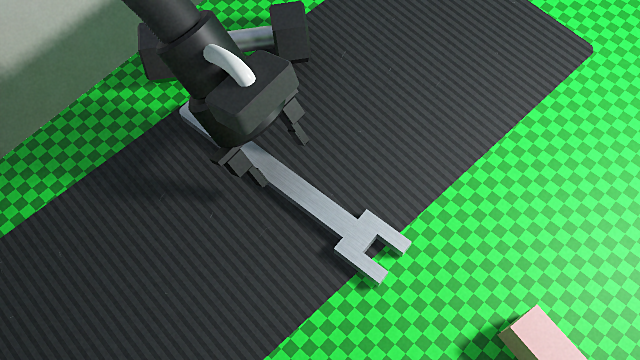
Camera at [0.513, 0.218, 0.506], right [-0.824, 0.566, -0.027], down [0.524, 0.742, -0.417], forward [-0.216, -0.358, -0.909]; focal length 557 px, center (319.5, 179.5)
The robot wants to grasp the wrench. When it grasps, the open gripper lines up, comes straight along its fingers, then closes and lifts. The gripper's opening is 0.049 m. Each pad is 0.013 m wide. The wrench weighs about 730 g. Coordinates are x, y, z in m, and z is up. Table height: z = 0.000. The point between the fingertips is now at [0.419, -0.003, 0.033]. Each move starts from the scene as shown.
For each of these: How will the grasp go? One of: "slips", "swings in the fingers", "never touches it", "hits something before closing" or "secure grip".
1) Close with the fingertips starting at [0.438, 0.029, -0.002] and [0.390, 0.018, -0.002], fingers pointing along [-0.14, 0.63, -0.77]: hits something before closing
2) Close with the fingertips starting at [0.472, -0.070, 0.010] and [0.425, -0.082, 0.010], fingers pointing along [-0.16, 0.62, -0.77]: swings in the fingers
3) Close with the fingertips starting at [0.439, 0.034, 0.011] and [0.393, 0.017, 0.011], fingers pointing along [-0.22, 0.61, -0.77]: secure grip
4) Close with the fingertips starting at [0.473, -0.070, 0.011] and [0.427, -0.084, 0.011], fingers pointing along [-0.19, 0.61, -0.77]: swings in the fingers
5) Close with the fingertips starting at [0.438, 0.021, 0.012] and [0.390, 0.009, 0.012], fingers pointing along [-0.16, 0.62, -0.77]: secure grip
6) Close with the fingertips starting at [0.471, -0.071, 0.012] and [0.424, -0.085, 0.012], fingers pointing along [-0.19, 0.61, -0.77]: swings in the fingers
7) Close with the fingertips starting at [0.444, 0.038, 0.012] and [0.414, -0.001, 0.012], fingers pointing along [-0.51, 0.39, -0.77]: hits something before closing
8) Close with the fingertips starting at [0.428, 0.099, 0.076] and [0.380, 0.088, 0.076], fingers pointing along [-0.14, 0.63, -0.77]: never touches it
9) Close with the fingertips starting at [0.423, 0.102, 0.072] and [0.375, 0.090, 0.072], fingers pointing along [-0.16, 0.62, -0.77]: never touches it
